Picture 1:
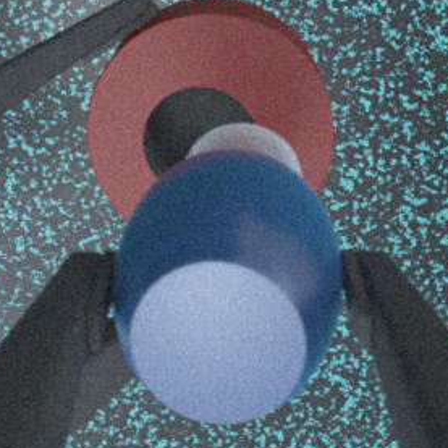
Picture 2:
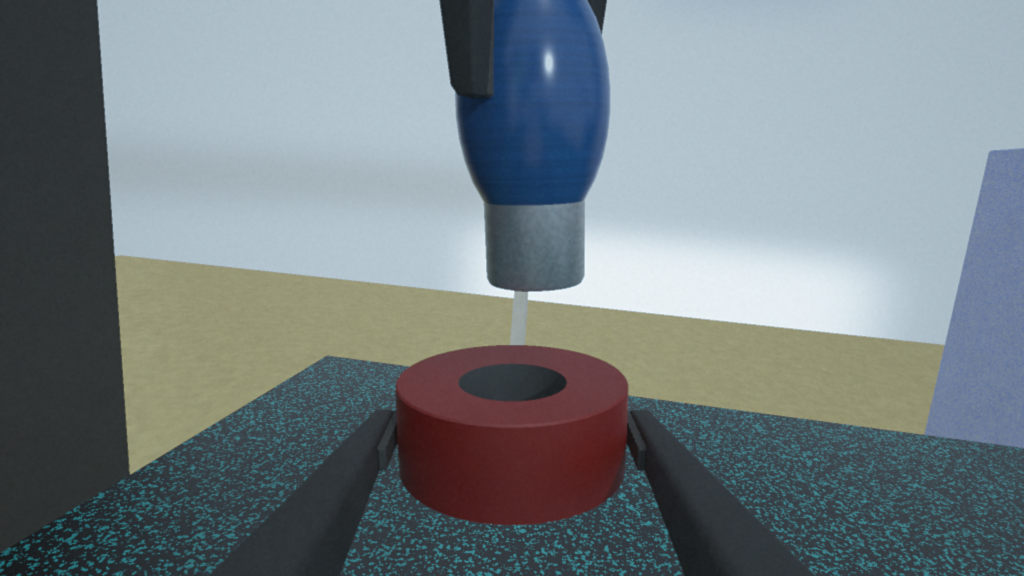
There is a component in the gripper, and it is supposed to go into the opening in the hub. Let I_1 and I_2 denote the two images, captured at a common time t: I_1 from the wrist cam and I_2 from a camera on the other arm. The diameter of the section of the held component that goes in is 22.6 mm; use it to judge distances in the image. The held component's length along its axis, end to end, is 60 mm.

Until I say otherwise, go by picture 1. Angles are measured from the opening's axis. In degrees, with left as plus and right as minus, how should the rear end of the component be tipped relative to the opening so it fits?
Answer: -3°

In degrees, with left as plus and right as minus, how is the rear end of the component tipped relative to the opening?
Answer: +3°

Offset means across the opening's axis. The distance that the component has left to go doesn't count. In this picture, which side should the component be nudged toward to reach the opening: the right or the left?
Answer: It should be nudged toward the left.
